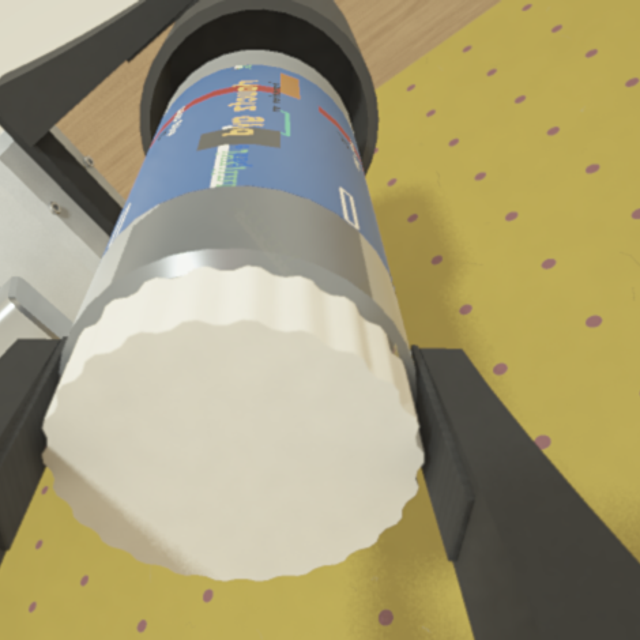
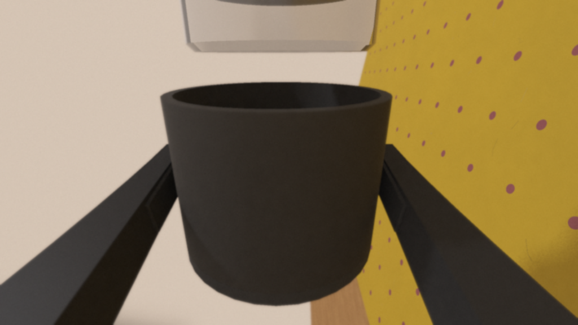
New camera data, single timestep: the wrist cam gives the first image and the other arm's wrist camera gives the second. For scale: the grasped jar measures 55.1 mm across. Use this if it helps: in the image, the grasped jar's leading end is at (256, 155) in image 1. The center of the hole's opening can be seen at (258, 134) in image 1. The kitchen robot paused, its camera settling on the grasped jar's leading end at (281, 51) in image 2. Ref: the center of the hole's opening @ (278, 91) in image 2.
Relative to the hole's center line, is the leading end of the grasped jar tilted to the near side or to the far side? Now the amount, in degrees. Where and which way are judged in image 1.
0°
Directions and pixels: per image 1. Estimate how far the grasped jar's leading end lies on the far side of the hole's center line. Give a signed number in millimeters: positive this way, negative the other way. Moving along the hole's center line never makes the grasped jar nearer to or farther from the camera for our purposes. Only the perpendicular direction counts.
1.9
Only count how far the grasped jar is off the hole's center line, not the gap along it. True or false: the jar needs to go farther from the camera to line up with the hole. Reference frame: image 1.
False
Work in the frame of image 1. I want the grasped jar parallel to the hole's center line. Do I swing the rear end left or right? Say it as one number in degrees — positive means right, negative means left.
0
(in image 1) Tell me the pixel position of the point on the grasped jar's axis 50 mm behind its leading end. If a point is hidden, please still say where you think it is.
(250, 236)
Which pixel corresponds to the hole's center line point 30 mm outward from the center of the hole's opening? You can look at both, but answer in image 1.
(256, 173)
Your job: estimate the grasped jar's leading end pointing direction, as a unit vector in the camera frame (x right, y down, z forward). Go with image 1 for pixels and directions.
[0.02, -0.65, 0.76]
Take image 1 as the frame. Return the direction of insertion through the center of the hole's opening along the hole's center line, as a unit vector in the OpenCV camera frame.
[0.02, -0.65, 0.76]
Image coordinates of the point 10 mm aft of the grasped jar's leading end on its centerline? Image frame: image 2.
(281, 15)
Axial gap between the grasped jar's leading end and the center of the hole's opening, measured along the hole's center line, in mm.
11.9 mm
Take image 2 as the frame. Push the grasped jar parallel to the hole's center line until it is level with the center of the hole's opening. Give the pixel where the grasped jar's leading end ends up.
(281, 91)
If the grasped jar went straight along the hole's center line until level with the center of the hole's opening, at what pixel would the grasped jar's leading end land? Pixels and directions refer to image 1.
(257, 140)
